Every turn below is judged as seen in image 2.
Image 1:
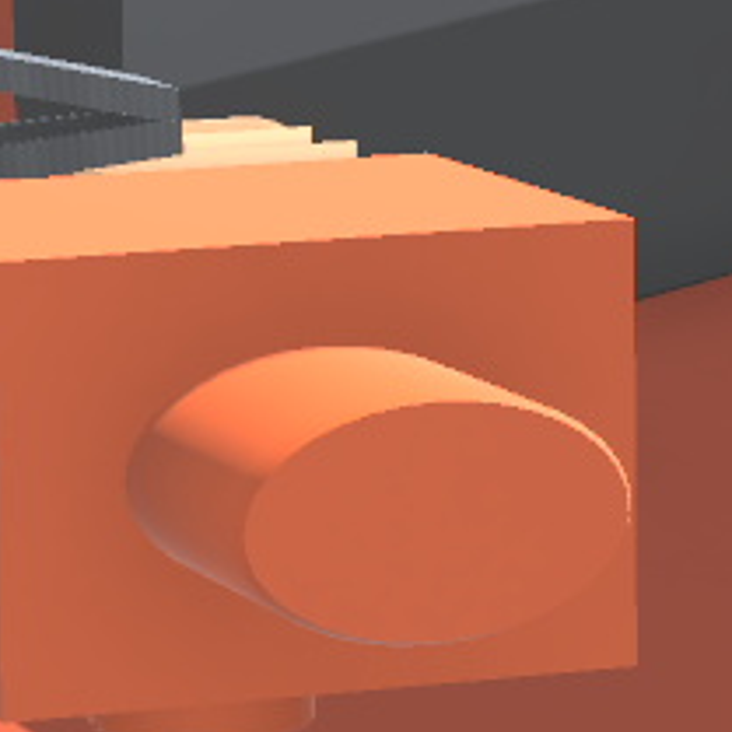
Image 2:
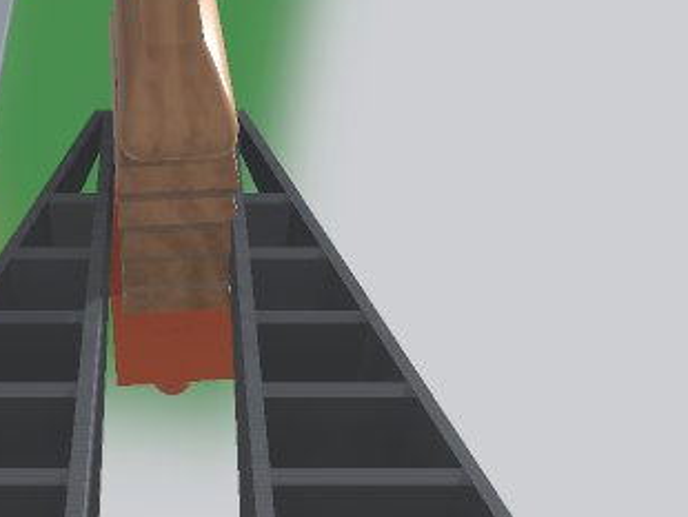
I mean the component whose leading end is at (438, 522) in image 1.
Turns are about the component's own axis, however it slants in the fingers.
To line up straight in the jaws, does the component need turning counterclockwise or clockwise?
clockwise

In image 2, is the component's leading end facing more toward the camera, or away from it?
away

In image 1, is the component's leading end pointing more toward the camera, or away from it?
toward

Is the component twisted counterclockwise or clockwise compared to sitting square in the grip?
counterclockwise
